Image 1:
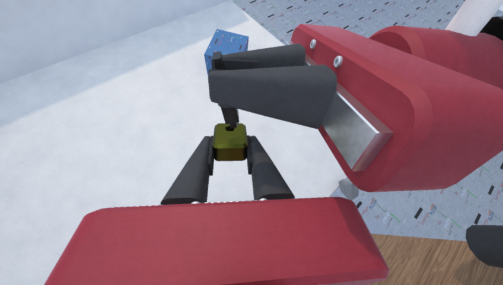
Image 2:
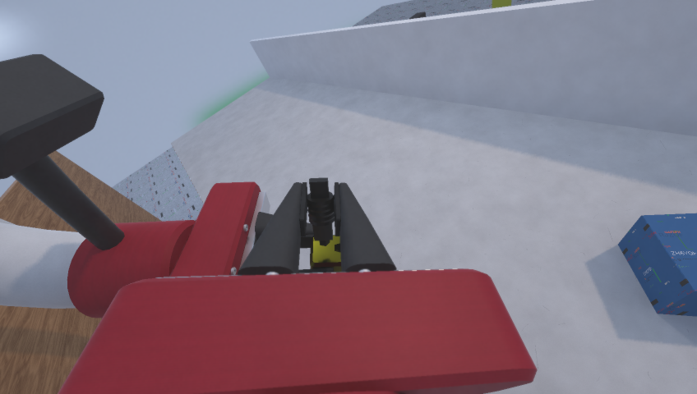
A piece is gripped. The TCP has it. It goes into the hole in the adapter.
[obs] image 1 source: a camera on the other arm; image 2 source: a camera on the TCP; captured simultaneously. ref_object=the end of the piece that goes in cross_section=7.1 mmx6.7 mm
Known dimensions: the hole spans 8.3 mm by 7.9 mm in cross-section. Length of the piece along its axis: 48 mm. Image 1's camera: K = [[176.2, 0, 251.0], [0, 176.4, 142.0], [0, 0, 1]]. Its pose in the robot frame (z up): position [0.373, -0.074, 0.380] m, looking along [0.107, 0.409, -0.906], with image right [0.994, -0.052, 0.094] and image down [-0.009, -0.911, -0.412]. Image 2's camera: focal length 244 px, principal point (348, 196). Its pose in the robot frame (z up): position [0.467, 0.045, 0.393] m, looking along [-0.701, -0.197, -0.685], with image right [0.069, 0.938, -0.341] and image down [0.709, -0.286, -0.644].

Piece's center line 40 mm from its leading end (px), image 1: (220, 70)
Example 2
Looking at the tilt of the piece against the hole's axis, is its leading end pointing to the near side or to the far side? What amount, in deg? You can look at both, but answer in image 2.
Near side, 10.6 deg
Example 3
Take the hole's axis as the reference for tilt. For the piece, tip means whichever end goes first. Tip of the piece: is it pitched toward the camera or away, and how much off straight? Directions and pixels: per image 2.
Toward, 10.6°
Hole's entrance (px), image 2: (339, 247)
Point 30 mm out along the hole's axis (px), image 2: (341, 220)
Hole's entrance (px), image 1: (230, 128)
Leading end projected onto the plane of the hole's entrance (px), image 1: (234, 137)
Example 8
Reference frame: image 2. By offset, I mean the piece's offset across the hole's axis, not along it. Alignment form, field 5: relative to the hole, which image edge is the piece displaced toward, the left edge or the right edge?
Left edge
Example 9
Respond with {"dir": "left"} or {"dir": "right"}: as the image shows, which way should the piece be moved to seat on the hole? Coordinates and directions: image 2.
{"dir": "right"}
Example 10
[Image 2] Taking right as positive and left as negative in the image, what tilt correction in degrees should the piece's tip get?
-4.2°
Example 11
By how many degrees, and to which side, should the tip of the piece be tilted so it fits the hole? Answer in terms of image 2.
4.2° to the left
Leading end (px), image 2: (324, 242)
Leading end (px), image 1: (234, 125)
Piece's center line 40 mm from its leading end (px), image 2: (319, 192)
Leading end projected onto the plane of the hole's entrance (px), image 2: (324, 251)
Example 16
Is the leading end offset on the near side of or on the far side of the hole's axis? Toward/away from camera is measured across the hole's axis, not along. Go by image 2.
Near side
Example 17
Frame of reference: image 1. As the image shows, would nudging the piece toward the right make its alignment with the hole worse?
Yes
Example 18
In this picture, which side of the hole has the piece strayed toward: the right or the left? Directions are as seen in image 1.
It has strayed toward the right.
